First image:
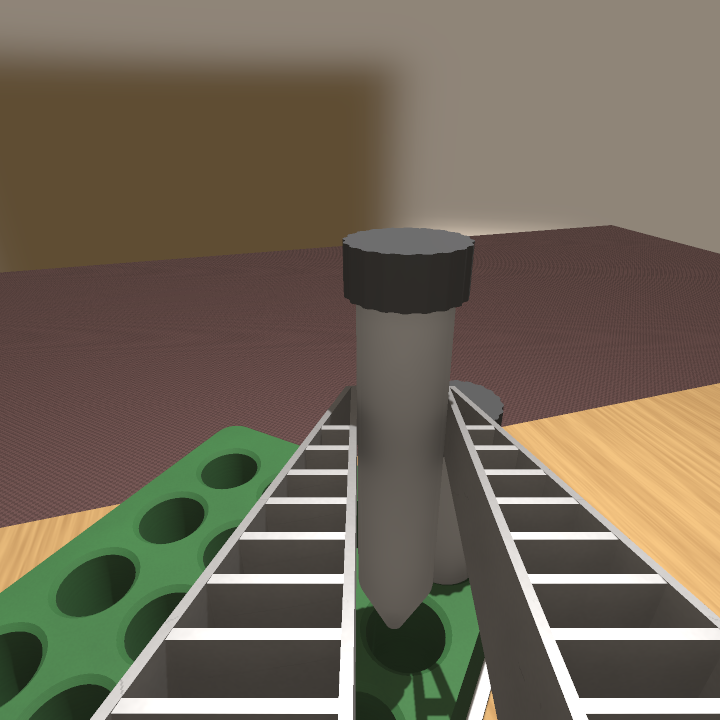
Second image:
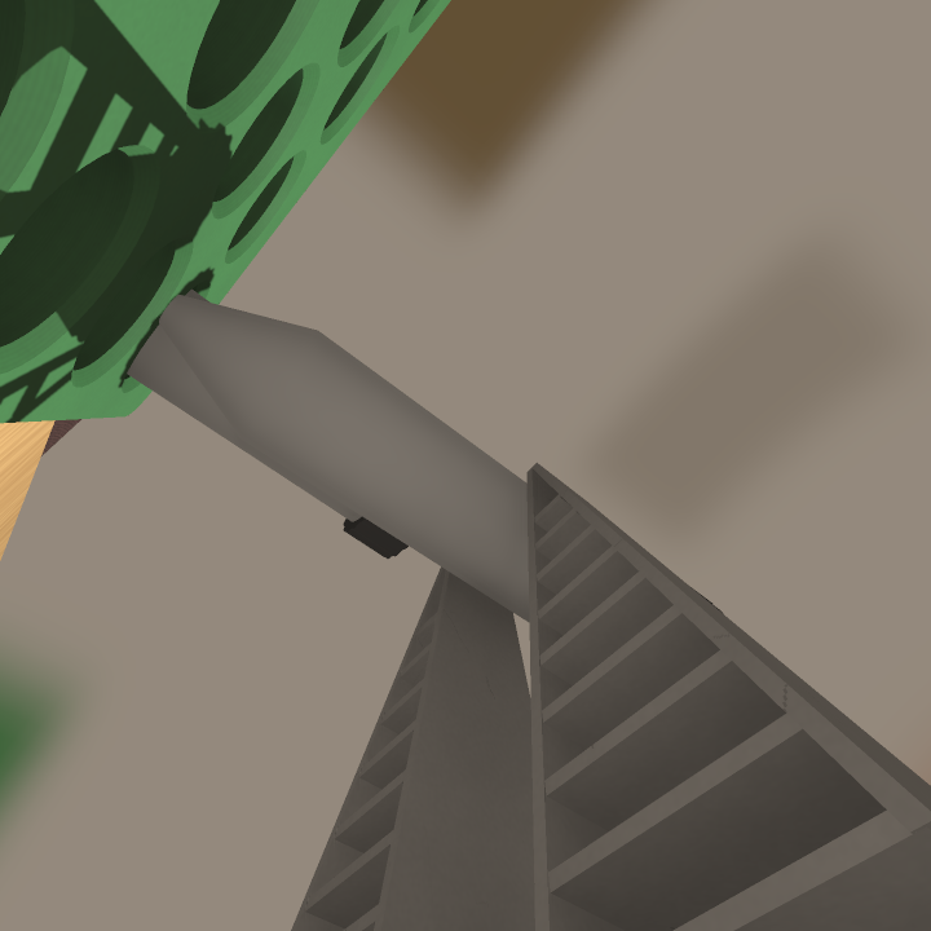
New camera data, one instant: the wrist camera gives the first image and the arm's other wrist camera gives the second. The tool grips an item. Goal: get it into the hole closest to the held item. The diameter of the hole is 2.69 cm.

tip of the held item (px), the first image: [393, 621]
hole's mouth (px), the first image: [405, 628]
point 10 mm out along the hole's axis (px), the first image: [407, 609]
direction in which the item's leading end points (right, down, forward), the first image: [0.01, 0.90, 0.43]
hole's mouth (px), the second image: [135, 312]
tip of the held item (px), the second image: [169, 309]
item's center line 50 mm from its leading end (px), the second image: [410, 474]
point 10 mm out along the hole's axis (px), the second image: [189, 349]
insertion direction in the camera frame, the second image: [-0.77, -0.57, -0.30]
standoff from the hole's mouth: 4.0 mm
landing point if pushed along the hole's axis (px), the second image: [147, 293]
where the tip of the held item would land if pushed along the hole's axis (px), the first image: [393, 628]
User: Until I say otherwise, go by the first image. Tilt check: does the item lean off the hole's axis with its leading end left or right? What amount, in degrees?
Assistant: right, 0.5°
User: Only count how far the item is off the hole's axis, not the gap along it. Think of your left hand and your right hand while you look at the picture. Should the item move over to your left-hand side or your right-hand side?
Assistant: It should move over to the right-hand side.
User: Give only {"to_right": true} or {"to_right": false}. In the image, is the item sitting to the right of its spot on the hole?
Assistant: {"to_right": false}
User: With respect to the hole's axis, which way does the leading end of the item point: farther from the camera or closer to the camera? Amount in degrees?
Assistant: closer, 1.5°
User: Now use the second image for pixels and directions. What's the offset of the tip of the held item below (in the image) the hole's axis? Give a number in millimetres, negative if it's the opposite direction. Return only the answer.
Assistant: -3.7
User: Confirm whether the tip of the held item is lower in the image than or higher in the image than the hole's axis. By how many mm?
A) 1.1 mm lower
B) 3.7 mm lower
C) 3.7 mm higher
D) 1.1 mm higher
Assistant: C
